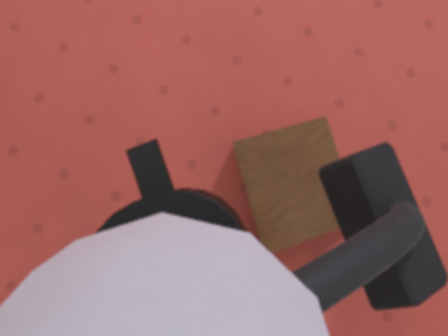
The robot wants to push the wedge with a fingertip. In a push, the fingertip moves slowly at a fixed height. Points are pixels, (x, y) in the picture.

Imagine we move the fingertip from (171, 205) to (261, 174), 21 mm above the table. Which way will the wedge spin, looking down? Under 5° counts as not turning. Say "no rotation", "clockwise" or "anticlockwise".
clockwise
